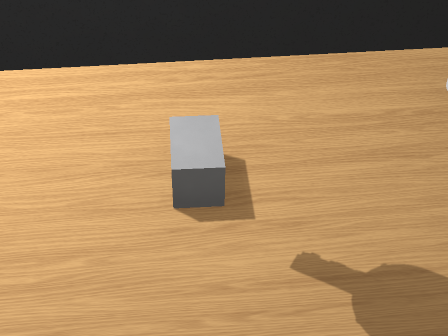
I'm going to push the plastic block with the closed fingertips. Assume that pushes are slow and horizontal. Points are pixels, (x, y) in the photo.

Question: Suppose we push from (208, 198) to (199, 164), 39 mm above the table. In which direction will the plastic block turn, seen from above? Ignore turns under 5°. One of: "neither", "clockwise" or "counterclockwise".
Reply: neither
